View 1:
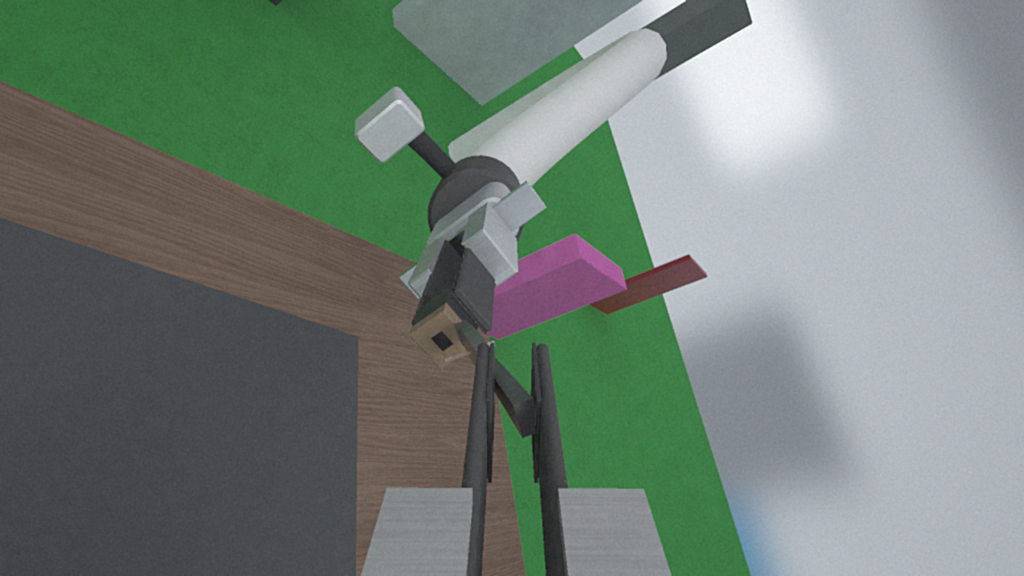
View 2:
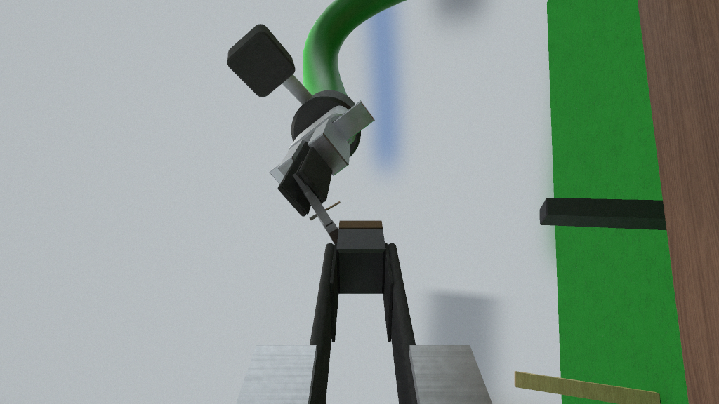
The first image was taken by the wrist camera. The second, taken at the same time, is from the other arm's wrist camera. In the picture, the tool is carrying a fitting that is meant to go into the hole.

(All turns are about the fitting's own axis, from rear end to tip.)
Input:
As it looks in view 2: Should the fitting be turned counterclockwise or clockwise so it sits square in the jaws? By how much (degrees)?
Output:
counterclockwise, 15°
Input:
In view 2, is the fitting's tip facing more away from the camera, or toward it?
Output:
toward
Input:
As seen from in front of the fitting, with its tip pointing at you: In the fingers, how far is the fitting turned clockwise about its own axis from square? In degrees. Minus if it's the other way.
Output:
15
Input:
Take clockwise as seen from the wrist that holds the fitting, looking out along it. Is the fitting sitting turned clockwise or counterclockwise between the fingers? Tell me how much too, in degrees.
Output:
counterclockwise, 15°
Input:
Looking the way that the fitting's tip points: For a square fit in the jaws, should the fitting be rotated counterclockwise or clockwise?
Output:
clockwise
